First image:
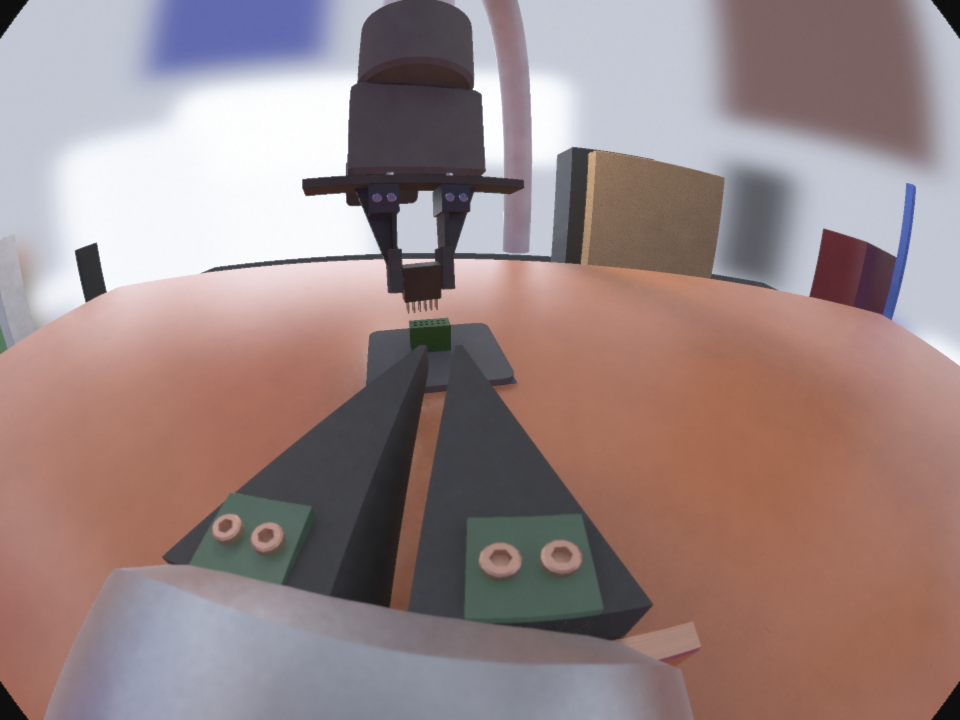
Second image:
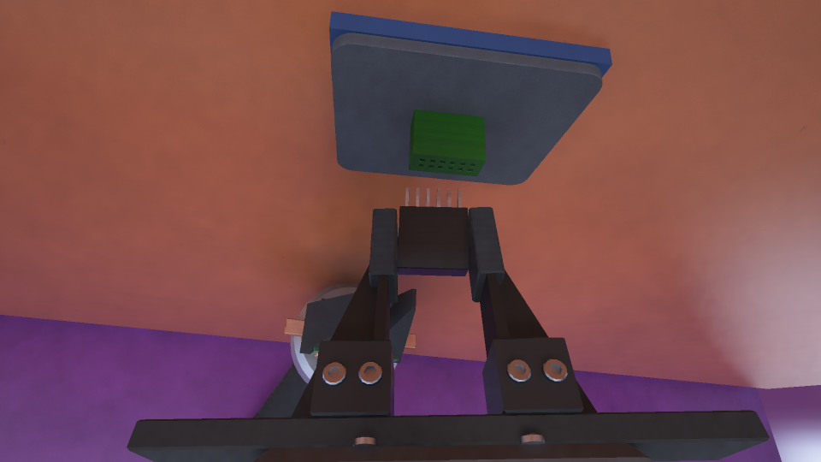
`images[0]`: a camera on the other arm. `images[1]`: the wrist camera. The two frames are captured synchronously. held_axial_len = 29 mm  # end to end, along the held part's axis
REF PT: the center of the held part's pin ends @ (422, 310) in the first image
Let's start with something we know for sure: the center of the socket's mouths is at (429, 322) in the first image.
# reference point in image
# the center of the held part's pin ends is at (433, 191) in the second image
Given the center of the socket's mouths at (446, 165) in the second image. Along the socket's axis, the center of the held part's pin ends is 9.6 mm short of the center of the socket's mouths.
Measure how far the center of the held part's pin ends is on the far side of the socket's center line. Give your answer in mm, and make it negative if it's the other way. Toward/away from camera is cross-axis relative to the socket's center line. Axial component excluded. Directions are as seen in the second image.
1

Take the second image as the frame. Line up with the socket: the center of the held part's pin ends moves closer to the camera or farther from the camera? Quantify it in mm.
closer, 1 mm

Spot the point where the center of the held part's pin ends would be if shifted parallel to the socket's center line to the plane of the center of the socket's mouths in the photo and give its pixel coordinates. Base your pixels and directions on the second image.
(433, 166)

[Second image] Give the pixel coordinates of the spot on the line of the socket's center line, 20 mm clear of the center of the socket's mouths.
(446, 218)

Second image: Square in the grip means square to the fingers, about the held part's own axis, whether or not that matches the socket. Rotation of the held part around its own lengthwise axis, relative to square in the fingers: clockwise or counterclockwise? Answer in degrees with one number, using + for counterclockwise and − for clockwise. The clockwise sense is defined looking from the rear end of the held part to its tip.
0.4

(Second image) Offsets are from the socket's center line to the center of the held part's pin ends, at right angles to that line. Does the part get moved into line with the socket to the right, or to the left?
right

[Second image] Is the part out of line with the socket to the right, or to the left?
left

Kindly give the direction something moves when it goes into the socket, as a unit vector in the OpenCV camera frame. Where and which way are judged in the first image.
[-0.04, 0.85, 0.53]

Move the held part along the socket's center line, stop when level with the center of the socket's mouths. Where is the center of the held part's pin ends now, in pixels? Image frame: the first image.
(422, 324)

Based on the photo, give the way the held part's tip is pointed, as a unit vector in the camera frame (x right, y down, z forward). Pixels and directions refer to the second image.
[0.03, -0.93, 0.37]

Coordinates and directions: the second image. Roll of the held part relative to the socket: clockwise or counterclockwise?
counterclockwise

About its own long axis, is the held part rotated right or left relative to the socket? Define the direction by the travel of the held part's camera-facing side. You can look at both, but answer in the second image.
left

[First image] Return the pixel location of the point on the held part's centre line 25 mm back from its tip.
(421, 270)

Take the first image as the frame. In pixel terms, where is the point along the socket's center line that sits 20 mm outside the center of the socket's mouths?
(428, 292)

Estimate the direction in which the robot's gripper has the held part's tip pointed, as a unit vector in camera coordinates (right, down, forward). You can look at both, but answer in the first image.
[-0.04, 0.85, 0.53]

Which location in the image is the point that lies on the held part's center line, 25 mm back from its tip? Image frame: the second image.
(432, 261)

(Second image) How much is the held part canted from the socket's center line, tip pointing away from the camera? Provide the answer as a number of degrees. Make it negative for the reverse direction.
0.0

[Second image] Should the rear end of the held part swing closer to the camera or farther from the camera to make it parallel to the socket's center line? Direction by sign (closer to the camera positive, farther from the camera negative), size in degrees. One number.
0.0
